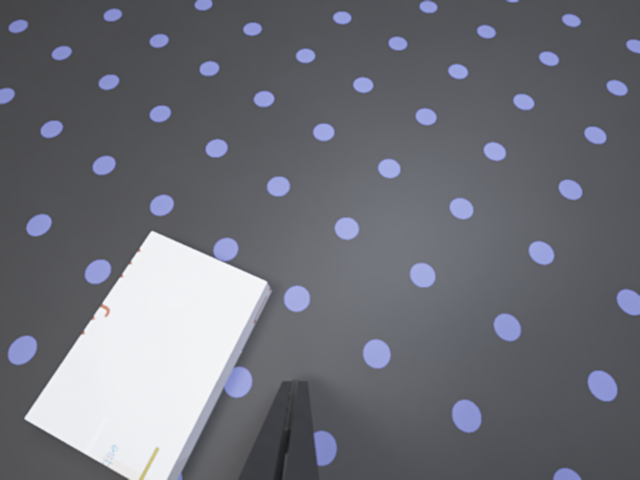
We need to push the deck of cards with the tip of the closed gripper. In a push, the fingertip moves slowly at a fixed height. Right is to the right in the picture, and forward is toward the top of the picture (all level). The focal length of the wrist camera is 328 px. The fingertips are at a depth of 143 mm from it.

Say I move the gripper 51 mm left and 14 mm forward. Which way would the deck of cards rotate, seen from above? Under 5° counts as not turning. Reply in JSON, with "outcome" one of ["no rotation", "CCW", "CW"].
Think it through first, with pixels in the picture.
The push goes from (295, 388) to (184, 354).
In the picture, it goes mostly left.
The center of mass is at (163, 346).
The push's line passes through the center of mass.
Pushing left, through the center of mass, slides it with almost no turn.
Answer: {"outcome": "no rotation"}
